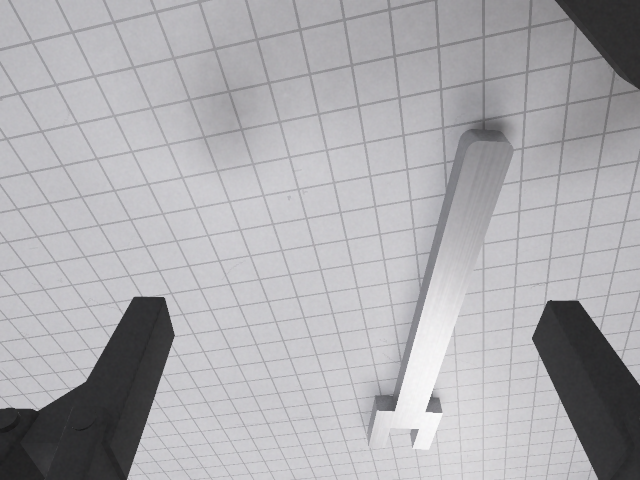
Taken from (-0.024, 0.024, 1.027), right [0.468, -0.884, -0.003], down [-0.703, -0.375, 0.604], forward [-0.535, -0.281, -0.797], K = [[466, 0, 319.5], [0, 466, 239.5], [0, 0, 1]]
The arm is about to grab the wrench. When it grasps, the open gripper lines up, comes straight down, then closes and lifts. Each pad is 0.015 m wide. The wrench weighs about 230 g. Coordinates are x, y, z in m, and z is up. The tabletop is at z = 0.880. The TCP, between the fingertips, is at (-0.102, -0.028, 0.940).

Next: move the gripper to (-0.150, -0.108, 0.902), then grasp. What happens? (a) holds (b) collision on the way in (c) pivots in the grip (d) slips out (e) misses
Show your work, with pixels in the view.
Open fingertips: (339, 381) and (564, 383)
Their height above the table: 0.022 m
Way in: clear.
Between the pads: nothing. They close 0.013 m short of it.
Answer: e

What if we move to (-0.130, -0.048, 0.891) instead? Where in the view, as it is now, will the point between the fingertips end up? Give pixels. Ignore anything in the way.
(356, 289)

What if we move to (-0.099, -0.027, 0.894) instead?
(350, 215)
